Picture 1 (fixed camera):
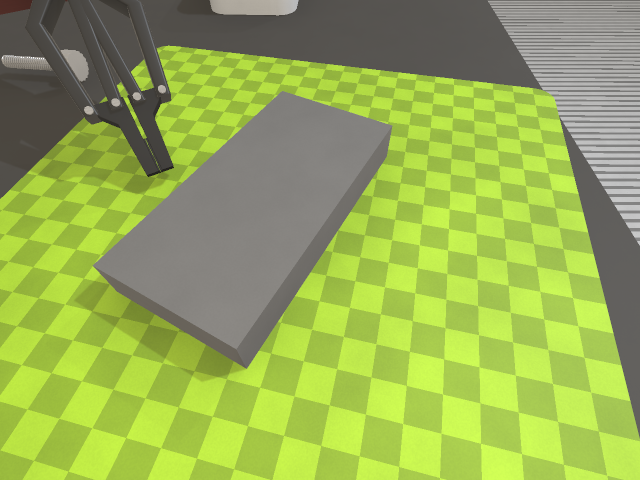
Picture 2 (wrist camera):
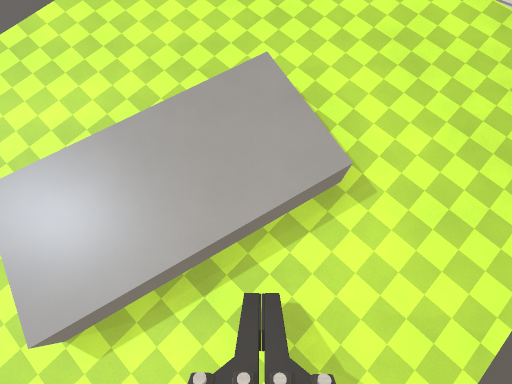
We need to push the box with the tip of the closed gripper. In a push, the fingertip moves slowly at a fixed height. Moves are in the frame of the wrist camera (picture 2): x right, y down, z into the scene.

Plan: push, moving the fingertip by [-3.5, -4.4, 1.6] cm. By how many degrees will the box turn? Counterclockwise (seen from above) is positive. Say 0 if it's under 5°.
0

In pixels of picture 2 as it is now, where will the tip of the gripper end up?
[196, 211]

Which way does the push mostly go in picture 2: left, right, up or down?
up

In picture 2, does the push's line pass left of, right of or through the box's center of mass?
Through it
